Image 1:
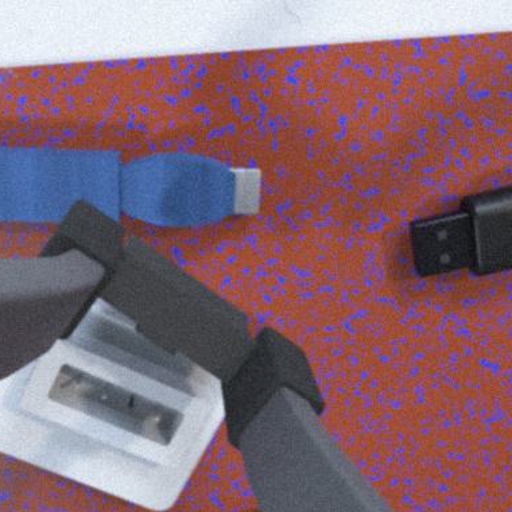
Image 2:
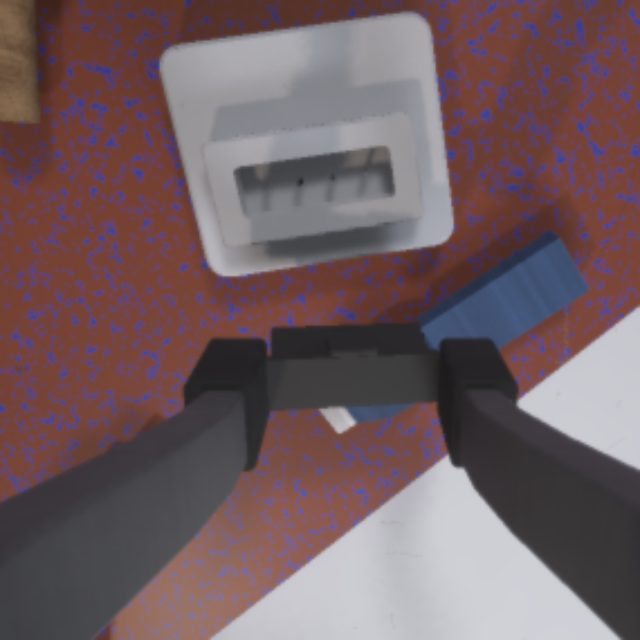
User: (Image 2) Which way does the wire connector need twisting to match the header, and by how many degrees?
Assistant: Counterclockwise, 9°

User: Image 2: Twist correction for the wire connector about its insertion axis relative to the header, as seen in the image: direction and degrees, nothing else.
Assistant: counterclockwise 9°

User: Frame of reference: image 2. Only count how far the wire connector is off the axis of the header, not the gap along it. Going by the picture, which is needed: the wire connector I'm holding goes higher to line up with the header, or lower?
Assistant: higher

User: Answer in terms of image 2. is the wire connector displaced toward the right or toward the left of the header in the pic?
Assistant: toward the right

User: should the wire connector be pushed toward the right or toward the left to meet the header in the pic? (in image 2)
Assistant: toward the left

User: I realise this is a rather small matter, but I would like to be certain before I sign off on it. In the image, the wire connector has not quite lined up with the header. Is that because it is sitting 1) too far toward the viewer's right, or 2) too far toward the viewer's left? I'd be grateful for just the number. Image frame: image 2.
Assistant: 1

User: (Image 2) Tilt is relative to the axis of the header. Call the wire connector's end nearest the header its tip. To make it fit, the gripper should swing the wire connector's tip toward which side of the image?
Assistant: Right

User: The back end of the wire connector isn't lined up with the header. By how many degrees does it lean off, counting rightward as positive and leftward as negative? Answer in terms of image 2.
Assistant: +5°

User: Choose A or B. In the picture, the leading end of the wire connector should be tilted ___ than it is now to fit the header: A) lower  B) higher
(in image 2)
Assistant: A
